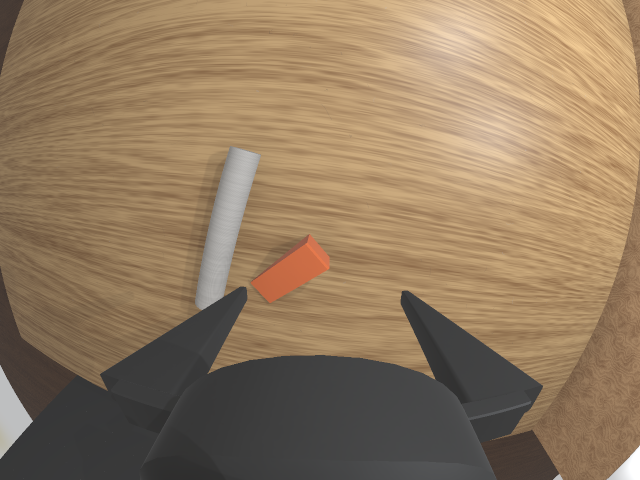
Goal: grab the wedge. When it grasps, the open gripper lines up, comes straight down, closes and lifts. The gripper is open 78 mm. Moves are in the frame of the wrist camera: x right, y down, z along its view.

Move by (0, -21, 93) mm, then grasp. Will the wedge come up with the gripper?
No

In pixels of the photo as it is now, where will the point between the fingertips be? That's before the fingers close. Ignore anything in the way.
(322, 248)

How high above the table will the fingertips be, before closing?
18 mm
